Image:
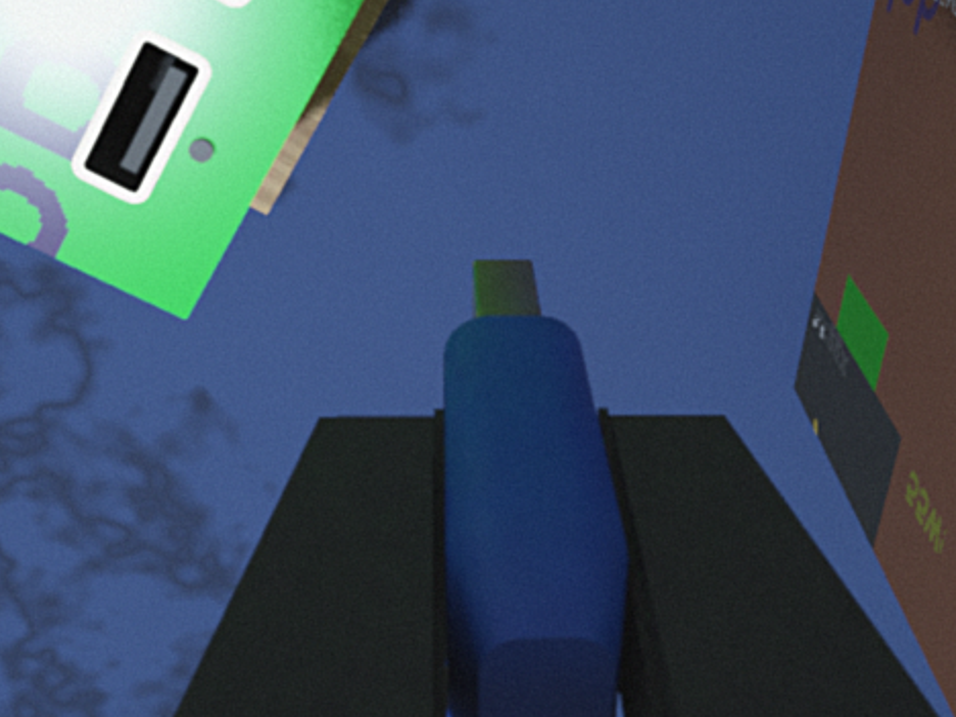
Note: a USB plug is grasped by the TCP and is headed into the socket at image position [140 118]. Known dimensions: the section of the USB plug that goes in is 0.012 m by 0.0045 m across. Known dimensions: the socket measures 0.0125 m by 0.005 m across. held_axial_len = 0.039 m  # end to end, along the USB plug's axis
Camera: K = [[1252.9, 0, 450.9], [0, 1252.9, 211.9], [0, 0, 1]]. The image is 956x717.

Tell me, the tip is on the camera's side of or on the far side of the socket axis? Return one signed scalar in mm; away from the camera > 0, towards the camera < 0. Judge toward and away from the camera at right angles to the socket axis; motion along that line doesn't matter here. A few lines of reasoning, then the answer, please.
Tip at [501, 329], socket at [140, 118]
Gap along the axis ≈ 10.4 mm
Pushed straight in, it lands at [494, 267]
Its miss has a component of 75.9 px away from the camera
Scale that way ≈ 11.27 px/mm
Offset = 75.9 / 11.27 = 6.7 mm
Answer: +6.7

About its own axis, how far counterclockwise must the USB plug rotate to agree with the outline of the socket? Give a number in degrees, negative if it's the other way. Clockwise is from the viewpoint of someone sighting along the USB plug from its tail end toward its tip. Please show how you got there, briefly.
Across its tip, its midline runs from [471, 329] to [530, 329]
Matched to the socket, that would run from [475, 316] to [526, 342]
So it's rolled about 30° counterclockwise
Answer: -30

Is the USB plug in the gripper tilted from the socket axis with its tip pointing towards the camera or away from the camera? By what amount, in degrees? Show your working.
If it were straight, the USB plug would be seen about 30° from end-on
It's seen about 29° from end-on
Its tail end leans 30 - 29 = 1° towards the camera, so its tip points away from the camera
Answer: away, 1°

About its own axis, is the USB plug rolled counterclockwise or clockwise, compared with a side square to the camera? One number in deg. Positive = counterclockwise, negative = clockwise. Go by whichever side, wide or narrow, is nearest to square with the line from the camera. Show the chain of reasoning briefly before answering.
Across its tip, its midline runs from [471, 329] to [530, 329]
Square to the camera, that would run from [471, 332] to [530, 326]
So it's rolled about 6° clockwise
Answer: -6
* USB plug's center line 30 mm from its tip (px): [530, 598]
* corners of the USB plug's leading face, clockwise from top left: [472, 258], [532, 257], [528, 397], [470, 397]
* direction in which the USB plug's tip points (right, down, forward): [-0.02, -0.40, 0.92]
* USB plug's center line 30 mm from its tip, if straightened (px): [528, 604]
